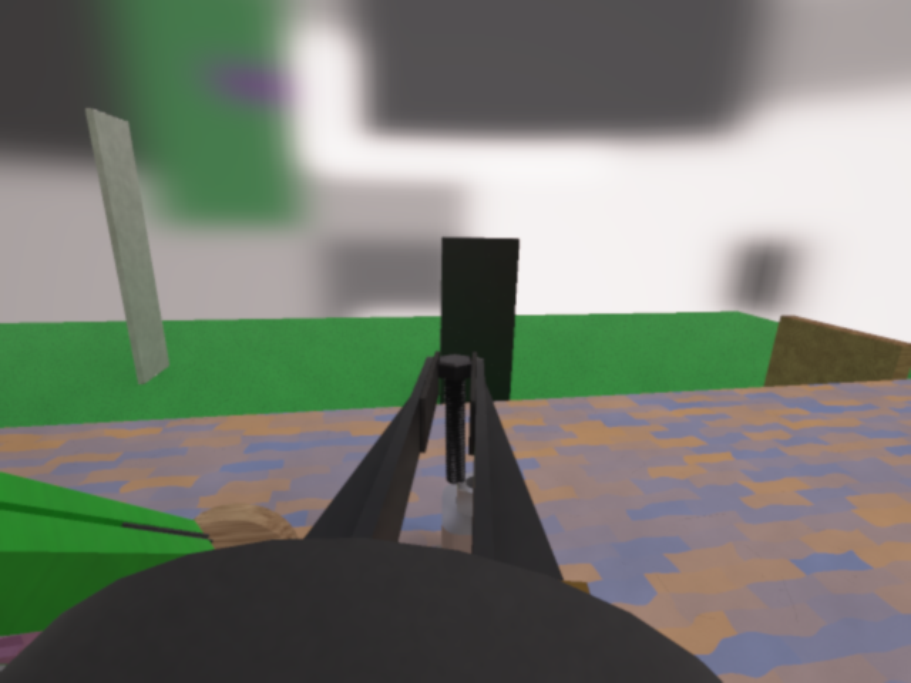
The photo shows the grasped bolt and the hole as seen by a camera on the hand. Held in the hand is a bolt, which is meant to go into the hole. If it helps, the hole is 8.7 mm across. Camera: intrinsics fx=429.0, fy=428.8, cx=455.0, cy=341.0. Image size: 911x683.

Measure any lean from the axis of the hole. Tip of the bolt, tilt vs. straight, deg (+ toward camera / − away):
3°
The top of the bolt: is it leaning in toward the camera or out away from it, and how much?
Out away from the camera, 3 degrees
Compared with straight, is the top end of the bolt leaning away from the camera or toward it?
Away
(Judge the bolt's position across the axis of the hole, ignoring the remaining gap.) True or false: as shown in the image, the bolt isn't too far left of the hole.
False
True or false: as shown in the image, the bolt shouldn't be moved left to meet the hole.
True
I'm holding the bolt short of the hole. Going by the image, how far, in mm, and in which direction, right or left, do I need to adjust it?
8.0 mm, right
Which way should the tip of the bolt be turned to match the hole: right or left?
Left
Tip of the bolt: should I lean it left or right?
Left.
